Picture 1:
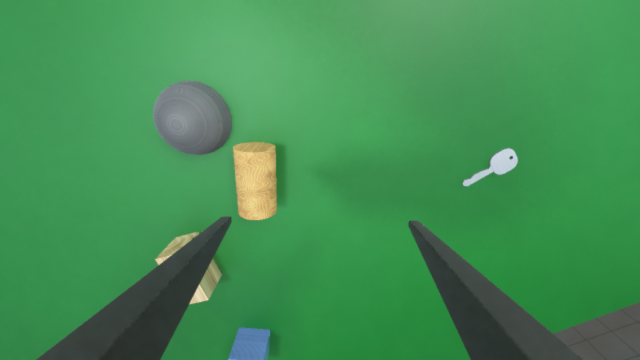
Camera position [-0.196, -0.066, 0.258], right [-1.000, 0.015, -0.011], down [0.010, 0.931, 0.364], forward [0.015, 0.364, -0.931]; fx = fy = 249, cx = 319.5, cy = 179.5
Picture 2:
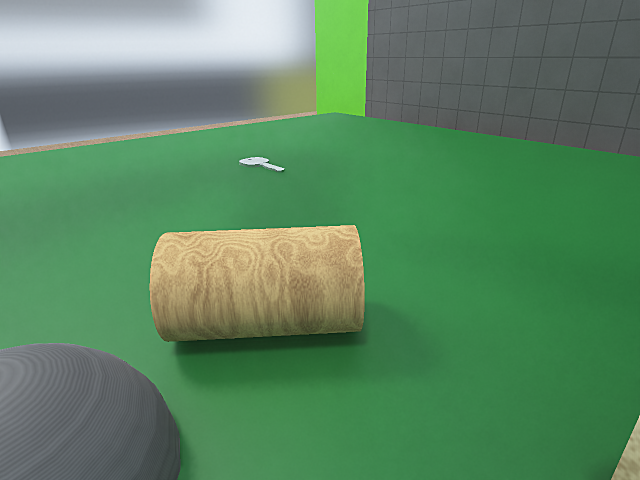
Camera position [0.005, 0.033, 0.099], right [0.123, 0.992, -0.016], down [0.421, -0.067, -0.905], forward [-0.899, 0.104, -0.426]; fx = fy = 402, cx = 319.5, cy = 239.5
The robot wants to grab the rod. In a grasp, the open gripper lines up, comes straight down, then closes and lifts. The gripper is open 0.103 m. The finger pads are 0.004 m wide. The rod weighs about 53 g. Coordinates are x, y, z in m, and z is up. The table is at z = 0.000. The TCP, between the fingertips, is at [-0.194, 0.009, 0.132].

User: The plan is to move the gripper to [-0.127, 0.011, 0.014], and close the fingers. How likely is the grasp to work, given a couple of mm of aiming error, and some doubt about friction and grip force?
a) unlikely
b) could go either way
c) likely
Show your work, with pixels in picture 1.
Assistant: Open fingertips: [206, 162] and [306, 164]
Their height above the table: 0.014 m
Way in: clear.
The fingers overlap it by 0.027 m from their tips.
Width at the pads: 0.039 m
Once gripped, the pads press on it head-on.
Weight: about 53 g
Center of mass: [256, 180], 0.016 m horizontally from the middle of where it's gripped
The pads can hold that.
Answer: c
